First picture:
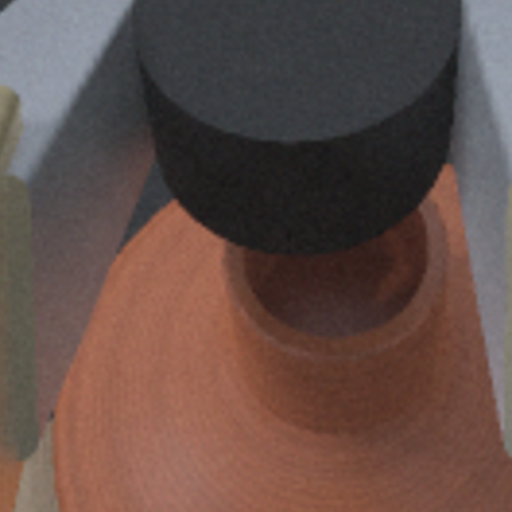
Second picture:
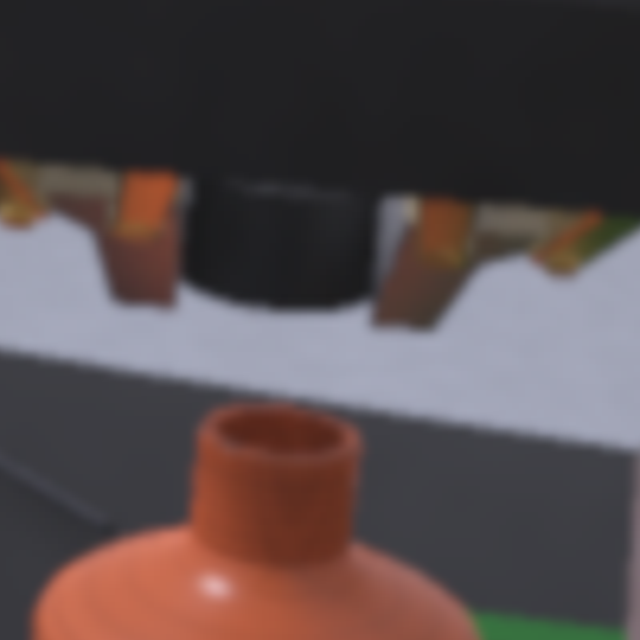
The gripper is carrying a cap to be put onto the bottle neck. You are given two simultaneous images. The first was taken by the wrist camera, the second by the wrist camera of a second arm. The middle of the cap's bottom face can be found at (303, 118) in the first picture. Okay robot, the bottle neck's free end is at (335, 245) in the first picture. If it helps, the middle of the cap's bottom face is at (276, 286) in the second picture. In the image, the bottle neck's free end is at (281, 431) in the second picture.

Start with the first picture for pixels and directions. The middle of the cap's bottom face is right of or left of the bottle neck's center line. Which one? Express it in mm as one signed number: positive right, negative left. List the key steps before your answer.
Bottom at (303, 118), bottle neck at (335, 245)
Gap along the axis ≈ 21.7 mm
Pushed straight on, it lands at (309, 243)
Its miss has a component of 26.0 px left
Scale that way ≈ 9.62 px/mm
Offset = 26.0 / 9.62 = 2.7 mm
=> -2.7
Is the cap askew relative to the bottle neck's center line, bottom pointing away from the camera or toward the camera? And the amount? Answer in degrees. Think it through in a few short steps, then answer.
Bottom at (303, 118)
10 mm back along its center line: (300, 50)
If it were straight, that would be at (300, 50)
The difference has a component of 0.0 px away from the camera
At about 9.25 px/mm, that's 0.0 / 9.25 = 0.0 mm
Its top leans asin(0.0 / 10) = 0° that way
=> 0°
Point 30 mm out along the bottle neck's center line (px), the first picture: (331, 64)
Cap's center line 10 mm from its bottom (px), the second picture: (283, 219)
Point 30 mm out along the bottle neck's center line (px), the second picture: (301, 232)
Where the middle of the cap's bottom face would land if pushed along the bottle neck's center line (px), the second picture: (262, 429)
